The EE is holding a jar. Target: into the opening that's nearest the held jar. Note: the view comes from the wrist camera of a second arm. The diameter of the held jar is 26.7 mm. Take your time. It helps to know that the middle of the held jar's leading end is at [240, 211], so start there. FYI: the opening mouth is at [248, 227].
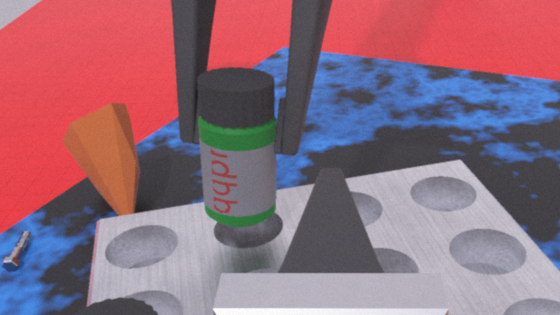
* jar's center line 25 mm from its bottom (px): [238, 150]
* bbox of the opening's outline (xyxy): [213, 207, 283, 248]
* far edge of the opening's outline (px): [245, 208]
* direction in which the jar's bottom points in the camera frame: [-0.06, 0.82, 0.57]
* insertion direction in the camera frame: [0.04, 0.79, 0.61]
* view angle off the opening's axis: 55°
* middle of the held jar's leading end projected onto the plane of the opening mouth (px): [244, 233]
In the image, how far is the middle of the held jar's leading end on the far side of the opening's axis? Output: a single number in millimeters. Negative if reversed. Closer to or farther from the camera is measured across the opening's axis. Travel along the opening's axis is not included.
-4
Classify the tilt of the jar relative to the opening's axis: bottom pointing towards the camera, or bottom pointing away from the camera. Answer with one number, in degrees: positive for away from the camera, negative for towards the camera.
-2
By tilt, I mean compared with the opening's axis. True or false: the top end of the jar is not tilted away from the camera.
False
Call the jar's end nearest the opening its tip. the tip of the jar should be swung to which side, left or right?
right
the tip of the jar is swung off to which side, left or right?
left
